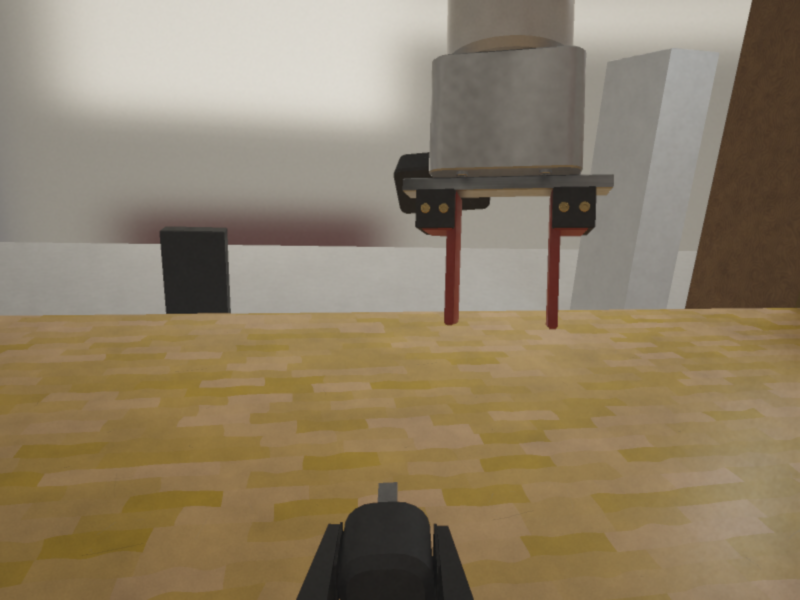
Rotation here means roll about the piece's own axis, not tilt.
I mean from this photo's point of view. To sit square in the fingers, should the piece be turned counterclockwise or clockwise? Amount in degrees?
clockwise, 4°
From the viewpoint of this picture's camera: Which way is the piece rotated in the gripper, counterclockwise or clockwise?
counterclockwise
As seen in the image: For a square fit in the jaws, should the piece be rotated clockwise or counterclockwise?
clockwise
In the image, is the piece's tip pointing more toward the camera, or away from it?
away
